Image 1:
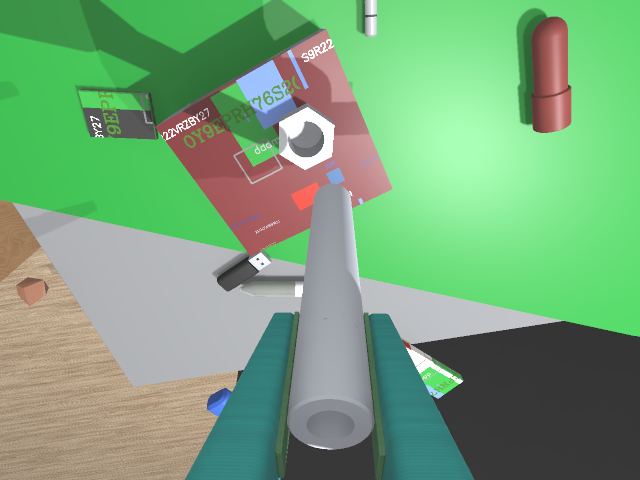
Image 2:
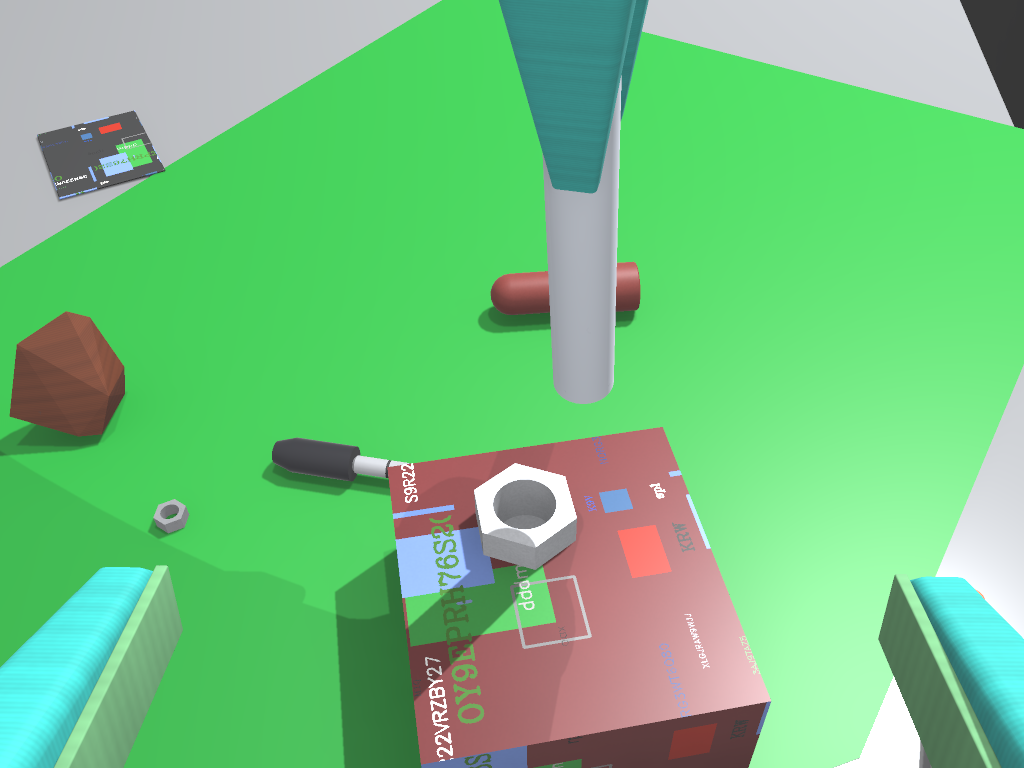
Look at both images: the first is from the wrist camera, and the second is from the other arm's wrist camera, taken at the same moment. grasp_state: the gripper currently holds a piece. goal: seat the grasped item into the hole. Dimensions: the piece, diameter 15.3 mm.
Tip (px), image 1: (332, 201)
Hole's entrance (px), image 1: (306, 139)
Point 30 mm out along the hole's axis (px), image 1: (308, 159)
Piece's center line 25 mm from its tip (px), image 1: (332, 230)
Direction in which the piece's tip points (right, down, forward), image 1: [0.02, -0.50, 0.86]
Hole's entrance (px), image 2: (524, 503)
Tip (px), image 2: (583, 380)
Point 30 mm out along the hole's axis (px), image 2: (523, 431)
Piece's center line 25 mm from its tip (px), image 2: (582, 311)
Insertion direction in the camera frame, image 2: [0.02, 0.71, 0.70]
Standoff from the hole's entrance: 43 mm
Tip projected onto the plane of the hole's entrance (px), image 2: (578, 489)
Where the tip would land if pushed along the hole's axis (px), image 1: (324, 166)

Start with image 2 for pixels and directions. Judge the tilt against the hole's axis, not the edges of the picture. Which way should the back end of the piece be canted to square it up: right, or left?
It should be canted right.

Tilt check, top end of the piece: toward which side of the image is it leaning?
Left

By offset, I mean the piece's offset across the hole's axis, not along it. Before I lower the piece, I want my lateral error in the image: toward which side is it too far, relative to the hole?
The right.

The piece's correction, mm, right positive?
-15 mm

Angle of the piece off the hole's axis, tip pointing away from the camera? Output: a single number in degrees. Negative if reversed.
5

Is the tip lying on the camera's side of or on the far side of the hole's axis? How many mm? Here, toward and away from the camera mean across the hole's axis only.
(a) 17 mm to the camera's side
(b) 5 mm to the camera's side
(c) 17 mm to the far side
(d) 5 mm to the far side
d

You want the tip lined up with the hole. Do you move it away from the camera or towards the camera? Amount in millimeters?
5 mm towards
